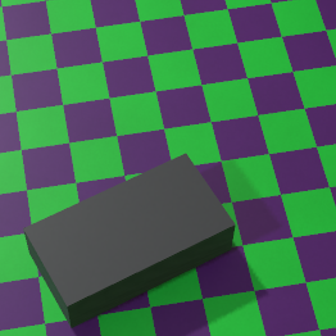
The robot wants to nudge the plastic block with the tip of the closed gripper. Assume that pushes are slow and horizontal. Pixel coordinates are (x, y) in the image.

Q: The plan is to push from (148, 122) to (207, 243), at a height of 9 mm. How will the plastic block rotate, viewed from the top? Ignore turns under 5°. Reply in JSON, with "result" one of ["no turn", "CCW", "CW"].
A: {"result": "CW"}
